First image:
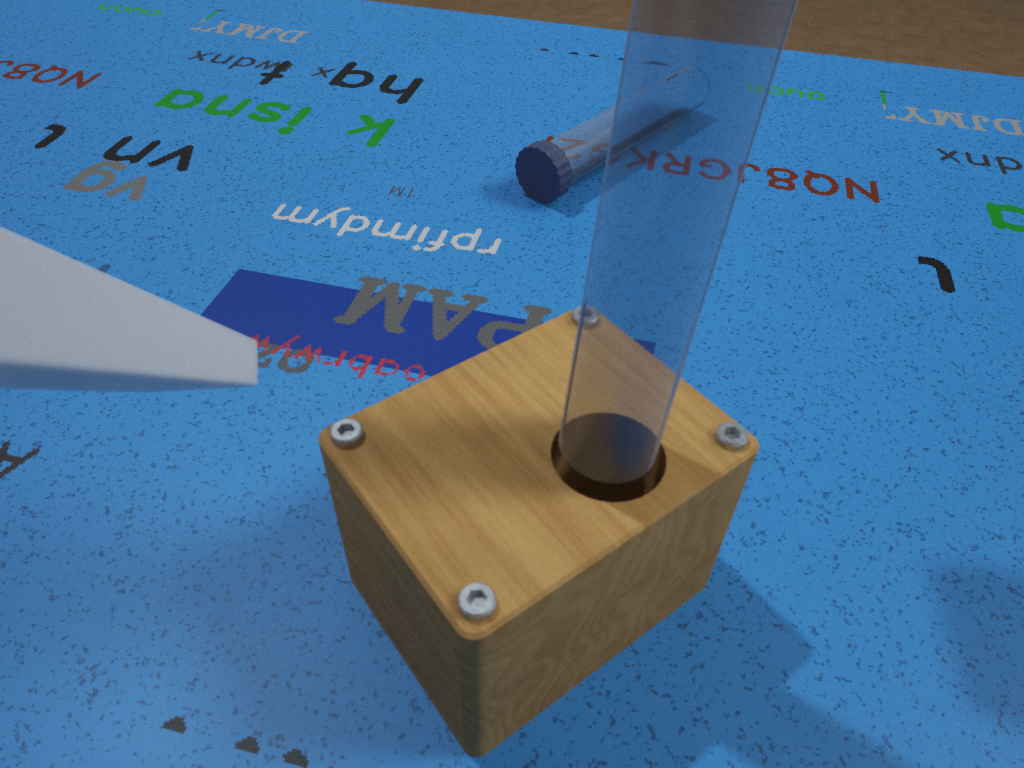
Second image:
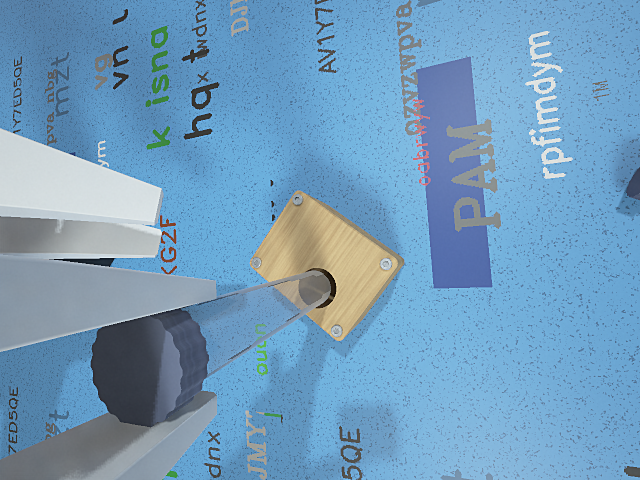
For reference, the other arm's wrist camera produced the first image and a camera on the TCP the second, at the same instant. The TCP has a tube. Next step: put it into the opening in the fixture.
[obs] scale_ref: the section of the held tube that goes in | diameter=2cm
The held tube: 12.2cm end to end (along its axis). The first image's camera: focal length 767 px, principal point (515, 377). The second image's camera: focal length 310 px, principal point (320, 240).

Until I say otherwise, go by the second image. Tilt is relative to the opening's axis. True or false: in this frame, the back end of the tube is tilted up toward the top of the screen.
False

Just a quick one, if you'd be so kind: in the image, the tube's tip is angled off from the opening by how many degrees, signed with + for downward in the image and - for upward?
-3°

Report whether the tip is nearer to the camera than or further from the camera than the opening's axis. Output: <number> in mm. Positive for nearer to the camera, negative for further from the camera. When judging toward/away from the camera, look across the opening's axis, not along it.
0

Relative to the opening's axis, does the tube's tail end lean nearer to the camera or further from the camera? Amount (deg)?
Nearer, 1°

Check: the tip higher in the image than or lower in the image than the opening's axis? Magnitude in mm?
Higher, 1 mm
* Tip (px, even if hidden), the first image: (606, 447)
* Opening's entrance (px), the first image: (608, 454)
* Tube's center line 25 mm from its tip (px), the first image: (628, 357)
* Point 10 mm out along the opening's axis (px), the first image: (614, 422)
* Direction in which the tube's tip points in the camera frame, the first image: [-0.07, 0.72, 0.69]
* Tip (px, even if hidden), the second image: (314, 287)
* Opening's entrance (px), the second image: (317, 288)
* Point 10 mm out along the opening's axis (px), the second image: (311, 289)
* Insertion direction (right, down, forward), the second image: [0.33, 0.05, 0.94]
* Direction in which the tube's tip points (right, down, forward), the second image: [0.30, 0.01, 0.95]
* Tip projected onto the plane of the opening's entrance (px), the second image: (316, 287)
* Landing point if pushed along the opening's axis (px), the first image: (605, 455)

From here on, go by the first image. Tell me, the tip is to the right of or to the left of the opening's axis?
Left
